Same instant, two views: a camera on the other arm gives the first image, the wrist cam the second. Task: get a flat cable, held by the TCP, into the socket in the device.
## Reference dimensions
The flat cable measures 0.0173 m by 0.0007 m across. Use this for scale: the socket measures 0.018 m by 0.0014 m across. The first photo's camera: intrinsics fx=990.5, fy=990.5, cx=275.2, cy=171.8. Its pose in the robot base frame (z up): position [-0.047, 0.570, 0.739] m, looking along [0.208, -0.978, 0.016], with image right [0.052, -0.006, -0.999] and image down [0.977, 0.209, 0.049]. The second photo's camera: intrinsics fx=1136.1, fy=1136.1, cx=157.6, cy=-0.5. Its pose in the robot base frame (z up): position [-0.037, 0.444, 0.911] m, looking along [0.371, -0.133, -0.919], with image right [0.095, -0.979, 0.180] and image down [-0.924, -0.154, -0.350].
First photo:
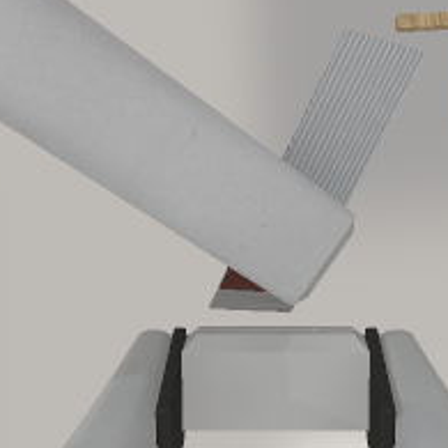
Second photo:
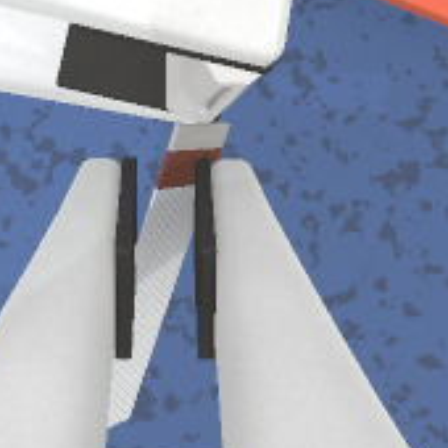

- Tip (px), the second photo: [204, 123]
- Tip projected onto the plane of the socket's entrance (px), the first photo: [251, 334]

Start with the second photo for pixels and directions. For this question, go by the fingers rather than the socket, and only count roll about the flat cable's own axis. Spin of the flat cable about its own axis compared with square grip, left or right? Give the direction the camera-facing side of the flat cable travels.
Left
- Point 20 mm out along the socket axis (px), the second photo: [215, 231]

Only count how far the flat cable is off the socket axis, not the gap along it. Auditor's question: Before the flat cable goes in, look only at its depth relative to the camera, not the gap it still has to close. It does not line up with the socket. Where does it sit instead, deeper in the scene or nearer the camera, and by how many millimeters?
Nearer the camera, 3.1 mm

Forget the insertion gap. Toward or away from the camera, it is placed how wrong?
Too much toward the camera
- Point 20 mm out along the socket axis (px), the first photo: [266, 215]
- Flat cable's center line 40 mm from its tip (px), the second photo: [121, 366]
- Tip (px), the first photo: [251, 309]
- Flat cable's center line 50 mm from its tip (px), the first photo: [385, 46]
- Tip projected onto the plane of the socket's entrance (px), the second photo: [204, 96]

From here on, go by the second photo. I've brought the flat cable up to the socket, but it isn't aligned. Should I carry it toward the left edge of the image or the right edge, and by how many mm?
The right edge, 1.7 mm

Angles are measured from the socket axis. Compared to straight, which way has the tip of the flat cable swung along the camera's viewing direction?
Toward the camera

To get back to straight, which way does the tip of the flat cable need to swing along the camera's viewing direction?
Away from the camera
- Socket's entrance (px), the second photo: [214, 100]

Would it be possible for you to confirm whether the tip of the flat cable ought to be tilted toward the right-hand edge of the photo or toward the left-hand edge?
It ought to be tilted toward the left-hand edge.
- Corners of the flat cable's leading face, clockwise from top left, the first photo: [209, 306], [288, 310], [290, 312], [210, 308]

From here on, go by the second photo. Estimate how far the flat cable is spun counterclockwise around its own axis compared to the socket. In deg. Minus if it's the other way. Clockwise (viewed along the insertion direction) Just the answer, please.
36

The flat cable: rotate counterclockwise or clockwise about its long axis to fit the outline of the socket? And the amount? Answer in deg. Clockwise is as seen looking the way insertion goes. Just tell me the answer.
Clockwise, 36°
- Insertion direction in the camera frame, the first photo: [0.00, 0.99, 0.11]
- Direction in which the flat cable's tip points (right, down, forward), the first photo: [-0.42, 0.84, 0.34]
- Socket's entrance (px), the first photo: [267, 330]
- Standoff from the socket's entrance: 4.3 mm

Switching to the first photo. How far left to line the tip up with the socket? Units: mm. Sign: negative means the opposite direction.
-2.7

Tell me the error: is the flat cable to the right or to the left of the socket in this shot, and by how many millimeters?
To the left, 2.7 millimeters
